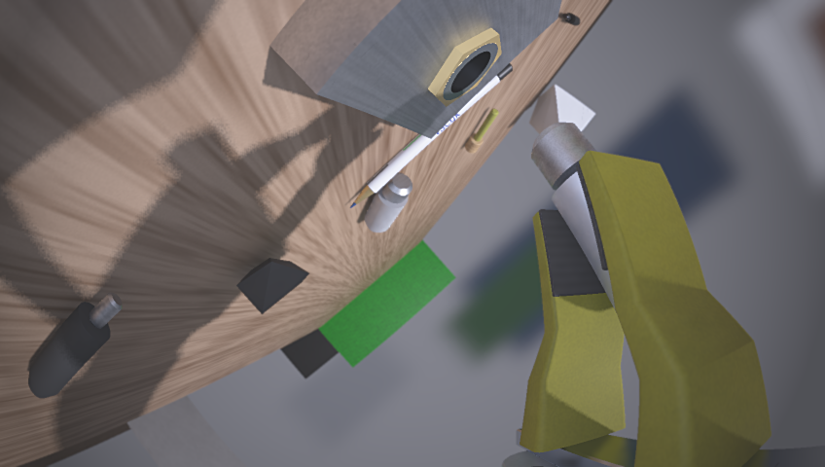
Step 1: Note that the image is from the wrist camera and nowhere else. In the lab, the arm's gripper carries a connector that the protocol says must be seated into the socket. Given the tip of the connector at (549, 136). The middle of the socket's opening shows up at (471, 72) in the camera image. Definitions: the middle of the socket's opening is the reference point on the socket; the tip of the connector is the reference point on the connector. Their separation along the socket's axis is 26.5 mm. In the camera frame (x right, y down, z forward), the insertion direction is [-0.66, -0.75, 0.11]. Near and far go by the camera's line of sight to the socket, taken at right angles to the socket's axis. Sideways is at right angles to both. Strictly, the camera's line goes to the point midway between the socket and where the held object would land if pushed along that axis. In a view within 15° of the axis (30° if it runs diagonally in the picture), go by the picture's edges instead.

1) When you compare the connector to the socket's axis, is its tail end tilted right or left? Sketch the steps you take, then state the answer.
Tip at (549, 136)
10 mm back along its center line: (572, 166)
If it were straight, that would be at (574, 165)
The difference has a component of 2.9 px left
At about 3.83 px/mm, that's 2.9 / 3.83 = 0.8 mm
Its tail end leans asin(0.8 / 10) = 5° that way, so its tip points right
So: Left
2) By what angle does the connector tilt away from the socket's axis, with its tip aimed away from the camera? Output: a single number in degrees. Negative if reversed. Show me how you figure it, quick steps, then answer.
If it were straight, the connector would be seen about 90° from end-on
It's seen about 68° from end-on
Its tail end leans 90 - 68 = 22° towards the camera, so its tip points away from the camera
So: 22
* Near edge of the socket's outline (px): (463, 66)
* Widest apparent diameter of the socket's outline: 55 px
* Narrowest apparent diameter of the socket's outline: 18 px
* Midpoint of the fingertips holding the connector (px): (594, 193)
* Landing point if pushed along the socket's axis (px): (477, 66)
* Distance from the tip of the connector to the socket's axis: 2.4 mm
